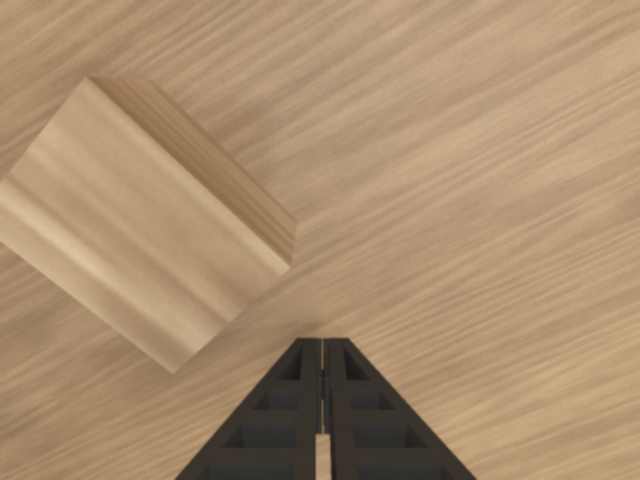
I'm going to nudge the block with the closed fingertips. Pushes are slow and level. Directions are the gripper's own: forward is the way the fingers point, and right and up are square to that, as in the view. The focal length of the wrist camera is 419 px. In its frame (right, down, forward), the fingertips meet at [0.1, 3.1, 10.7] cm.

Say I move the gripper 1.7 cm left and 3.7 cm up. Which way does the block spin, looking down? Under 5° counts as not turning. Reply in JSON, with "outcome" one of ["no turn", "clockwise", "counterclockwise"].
{"outcome": "counterclockwise"}

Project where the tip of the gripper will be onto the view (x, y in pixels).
[247, 222]

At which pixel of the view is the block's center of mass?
[162, 220]

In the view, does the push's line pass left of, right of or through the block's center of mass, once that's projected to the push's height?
Right of it

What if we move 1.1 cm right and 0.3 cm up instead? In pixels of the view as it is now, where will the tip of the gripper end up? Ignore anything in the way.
[366, 351]
